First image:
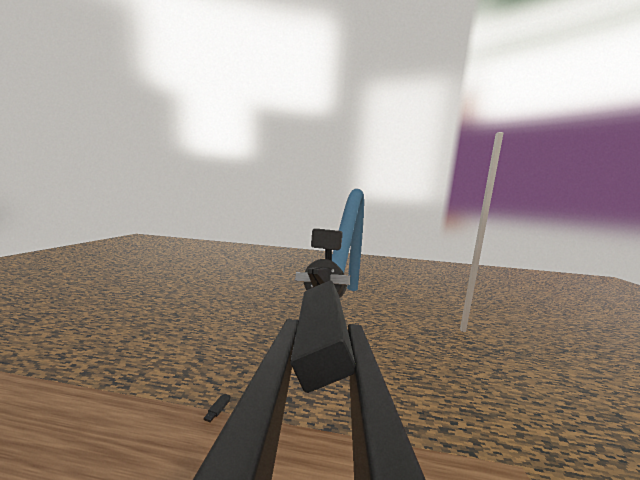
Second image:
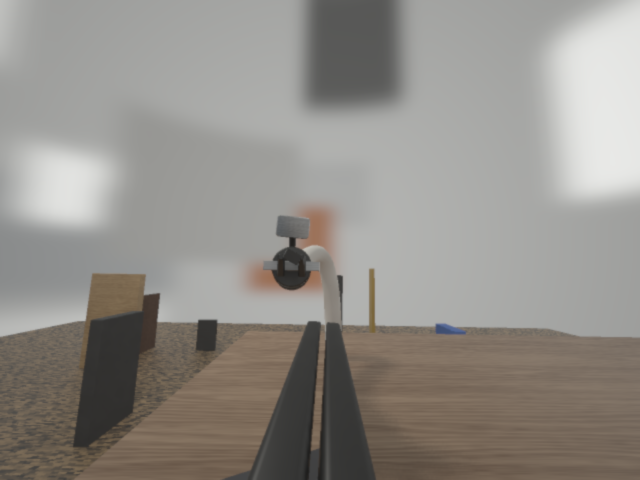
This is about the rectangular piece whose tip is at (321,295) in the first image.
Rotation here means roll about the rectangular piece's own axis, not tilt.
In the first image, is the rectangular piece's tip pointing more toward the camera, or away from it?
away
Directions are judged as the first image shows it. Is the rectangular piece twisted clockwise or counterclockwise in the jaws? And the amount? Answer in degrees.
counterclockwise, 27 deg
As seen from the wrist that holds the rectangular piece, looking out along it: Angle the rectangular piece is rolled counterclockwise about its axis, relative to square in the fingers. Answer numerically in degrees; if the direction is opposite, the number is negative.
27
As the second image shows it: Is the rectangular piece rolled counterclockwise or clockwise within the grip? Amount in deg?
clockwise, 27 deg
